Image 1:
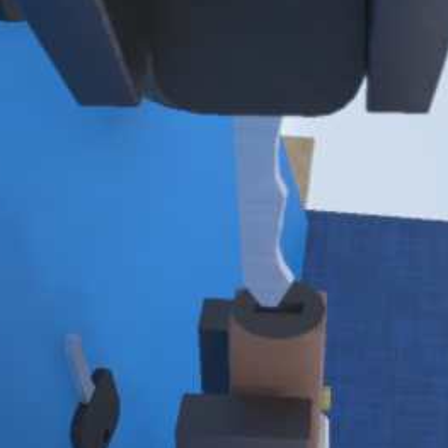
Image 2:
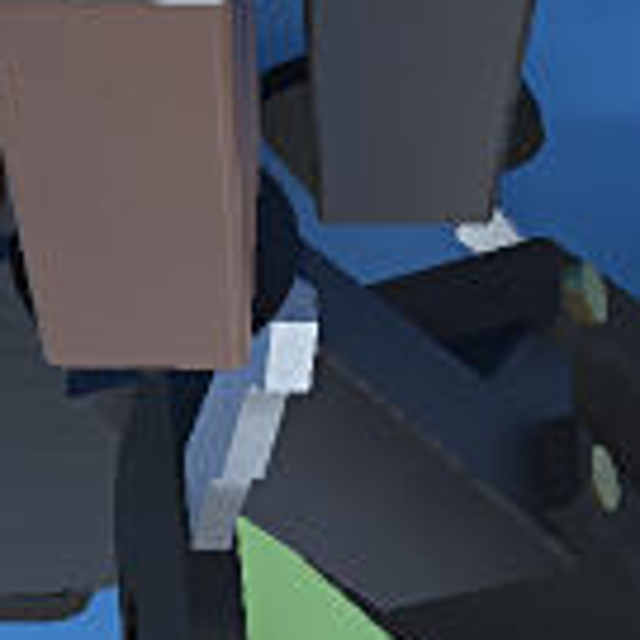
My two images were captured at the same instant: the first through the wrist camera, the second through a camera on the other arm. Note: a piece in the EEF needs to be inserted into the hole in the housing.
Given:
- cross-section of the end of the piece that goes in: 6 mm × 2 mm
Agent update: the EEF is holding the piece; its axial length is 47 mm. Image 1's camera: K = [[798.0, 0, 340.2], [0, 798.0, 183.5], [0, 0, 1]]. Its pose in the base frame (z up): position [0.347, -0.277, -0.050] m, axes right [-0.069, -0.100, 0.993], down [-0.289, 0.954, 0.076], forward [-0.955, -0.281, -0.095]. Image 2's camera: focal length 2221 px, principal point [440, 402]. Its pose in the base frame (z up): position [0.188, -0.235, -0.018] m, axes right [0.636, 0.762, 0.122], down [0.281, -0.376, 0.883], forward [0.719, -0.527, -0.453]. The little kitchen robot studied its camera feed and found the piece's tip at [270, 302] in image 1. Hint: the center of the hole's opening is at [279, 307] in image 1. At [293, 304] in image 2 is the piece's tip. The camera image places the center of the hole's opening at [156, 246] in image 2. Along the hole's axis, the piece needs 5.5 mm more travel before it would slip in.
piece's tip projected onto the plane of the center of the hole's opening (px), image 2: [292, 235]

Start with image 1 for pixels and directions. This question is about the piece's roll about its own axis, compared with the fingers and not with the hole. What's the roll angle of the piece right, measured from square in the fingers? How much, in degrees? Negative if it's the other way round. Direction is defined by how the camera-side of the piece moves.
-7

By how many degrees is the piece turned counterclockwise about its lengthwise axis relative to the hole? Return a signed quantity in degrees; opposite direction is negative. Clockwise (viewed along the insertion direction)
-8
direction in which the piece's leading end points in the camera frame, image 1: [0.01, 0.95, 0.32]

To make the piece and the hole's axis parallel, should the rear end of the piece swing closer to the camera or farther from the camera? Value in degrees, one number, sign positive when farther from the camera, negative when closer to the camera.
-12

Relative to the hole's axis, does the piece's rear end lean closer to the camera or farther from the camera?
farther

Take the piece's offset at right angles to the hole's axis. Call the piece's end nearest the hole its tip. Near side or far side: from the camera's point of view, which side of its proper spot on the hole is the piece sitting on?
Near side
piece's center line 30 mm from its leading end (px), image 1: [259, 52]
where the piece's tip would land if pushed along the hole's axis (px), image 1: [270, 336]
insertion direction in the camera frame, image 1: [-0.05, 0.86, 0.51]
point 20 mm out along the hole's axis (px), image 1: [281, 174]

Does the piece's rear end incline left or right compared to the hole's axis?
left

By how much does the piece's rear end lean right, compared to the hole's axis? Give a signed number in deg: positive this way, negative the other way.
-3

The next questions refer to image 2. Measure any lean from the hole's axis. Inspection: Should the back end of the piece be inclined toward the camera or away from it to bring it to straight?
The back end should be inclined 5° toward the camera.

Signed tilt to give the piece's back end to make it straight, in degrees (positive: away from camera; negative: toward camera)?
-5°
